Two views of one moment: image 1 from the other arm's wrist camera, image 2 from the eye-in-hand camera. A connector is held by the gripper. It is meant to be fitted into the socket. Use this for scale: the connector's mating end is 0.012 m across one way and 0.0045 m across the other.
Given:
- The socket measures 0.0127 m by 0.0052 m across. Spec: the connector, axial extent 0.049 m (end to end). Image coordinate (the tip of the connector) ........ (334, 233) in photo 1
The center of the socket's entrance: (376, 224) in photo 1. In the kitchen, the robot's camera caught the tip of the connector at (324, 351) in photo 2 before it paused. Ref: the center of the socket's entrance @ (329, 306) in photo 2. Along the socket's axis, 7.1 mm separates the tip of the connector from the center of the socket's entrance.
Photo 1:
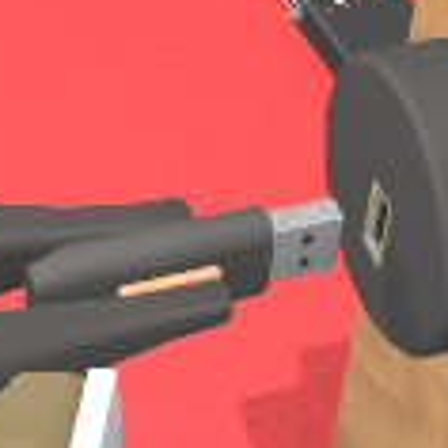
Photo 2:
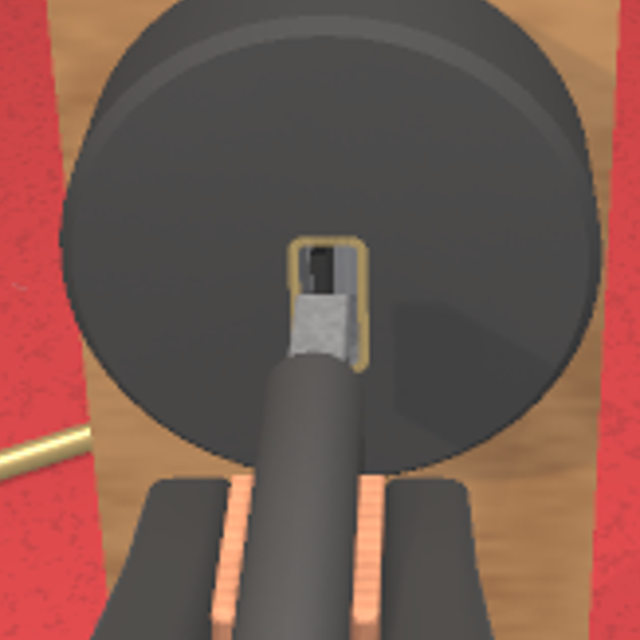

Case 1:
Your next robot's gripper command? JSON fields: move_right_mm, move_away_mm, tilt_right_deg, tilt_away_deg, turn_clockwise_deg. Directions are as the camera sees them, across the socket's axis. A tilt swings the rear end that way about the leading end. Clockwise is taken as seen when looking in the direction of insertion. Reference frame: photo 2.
{"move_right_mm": 0.1, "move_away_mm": 0.0, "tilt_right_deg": 0, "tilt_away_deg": 0, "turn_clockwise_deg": 0}
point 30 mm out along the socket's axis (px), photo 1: (196, 264)
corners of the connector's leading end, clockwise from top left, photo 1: (333, 196), (344, 217), (335, 269), (325, 248)
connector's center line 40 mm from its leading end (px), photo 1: (89, 287)
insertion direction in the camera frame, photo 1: [0.94, -0.22, 0.26]
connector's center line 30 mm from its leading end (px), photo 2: (302, 587)
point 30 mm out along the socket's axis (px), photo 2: (309, 523)
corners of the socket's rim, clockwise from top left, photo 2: (297, 245), (356, 245), (359, 364), (302, 364)
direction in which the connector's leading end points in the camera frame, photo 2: [0.00, -0.46, 0.89]
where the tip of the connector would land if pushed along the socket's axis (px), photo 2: (328, 306)
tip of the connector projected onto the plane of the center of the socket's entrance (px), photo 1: (376, 223)
